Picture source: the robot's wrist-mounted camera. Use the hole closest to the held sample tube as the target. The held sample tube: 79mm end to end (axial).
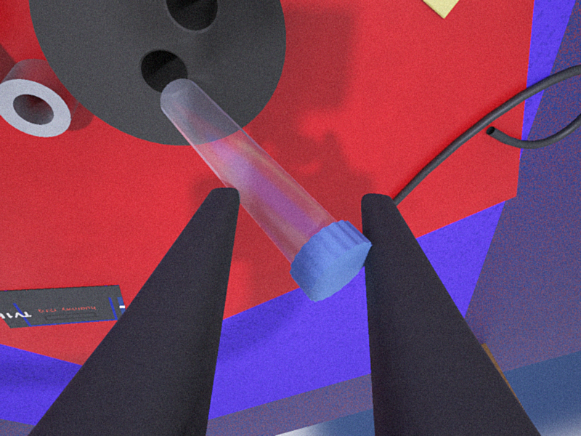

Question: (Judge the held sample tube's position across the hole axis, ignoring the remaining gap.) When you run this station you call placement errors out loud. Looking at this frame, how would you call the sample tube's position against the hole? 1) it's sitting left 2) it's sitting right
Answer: 2

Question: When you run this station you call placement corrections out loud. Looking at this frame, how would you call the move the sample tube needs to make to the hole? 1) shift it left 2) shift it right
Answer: 1

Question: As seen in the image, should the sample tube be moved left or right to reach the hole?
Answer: Left

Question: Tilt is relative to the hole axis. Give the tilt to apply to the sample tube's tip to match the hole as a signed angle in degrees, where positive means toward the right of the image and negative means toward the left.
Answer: +25°

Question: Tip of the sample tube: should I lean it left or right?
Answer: Right.
